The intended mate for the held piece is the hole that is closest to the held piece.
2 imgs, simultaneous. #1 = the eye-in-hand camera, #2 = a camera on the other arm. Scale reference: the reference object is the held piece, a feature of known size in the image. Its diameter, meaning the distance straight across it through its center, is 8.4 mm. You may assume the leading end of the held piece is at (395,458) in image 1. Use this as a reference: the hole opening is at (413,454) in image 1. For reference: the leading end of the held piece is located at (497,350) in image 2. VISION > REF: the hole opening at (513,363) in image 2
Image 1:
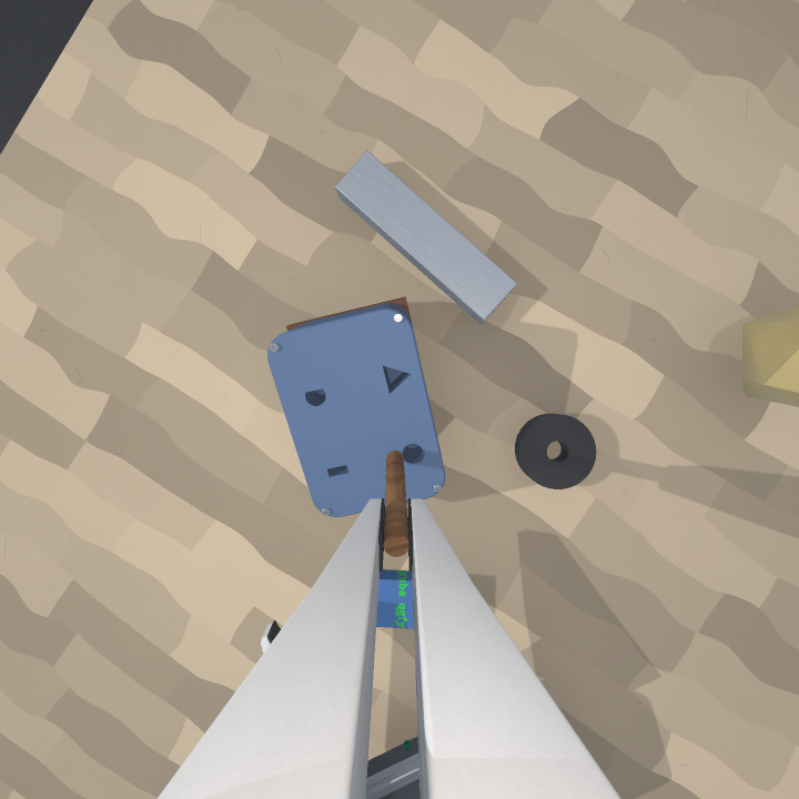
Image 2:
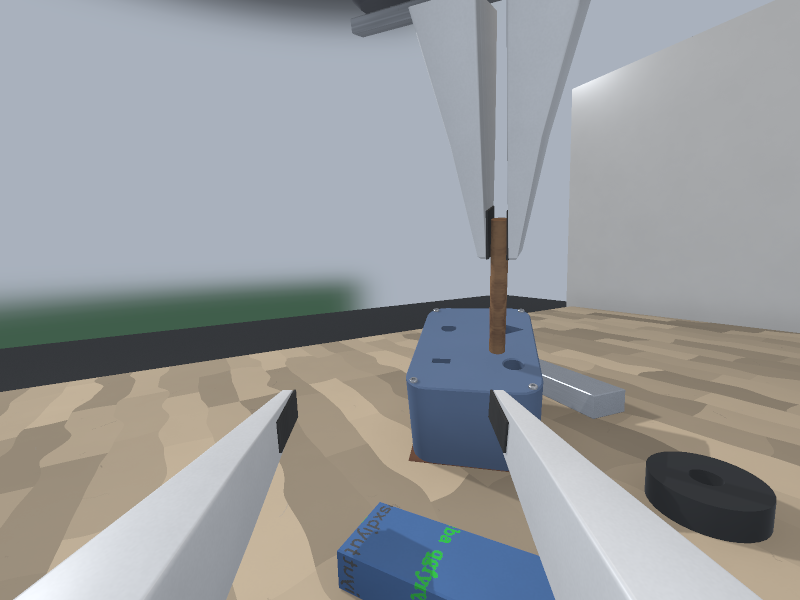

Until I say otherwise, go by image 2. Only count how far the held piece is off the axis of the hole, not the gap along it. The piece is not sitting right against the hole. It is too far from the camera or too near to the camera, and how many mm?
Too far from the camera, by 2.5 mm.

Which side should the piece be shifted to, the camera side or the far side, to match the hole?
The camera side, 2.5 mm.
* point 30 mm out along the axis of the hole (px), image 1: (415,481)
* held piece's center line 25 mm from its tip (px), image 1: (395,481)
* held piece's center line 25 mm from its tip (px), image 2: (498,308)
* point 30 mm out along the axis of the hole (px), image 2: (514,313)
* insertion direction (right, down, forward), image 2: [0.10, 0.92, 0.38]
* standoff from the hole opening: 6.5 mm
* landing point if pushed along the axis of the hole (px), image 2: (496,360)
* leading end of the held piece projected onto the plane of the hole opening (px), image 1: (395,453)
